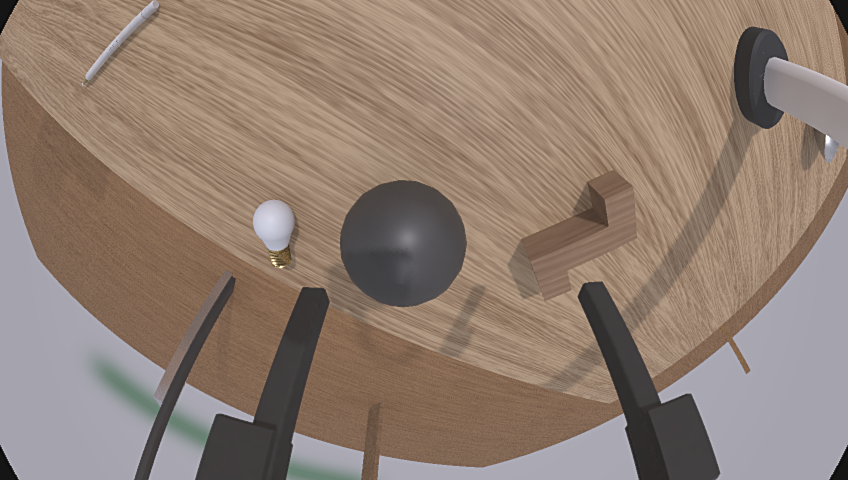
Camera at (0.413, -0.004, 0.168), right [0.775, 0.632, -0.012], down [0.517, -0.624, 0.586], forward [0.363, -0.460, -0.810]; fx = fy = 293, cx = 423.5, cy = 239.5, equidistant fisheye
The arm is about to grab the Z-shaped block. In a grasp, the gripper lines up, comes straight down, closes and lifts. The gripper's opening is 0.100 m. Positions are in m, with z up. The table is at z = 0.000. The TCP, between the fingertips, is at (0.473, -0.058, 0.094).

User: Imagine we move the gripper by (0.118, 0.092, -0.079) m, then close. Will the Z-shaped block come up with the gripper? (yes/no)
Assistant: yes

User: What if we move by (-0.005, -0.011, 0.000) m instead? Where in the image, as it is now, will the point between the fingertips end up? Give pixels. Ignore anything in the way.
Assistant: (430, 306)

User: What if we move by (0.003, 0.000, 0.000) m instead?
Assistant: (464, 300)
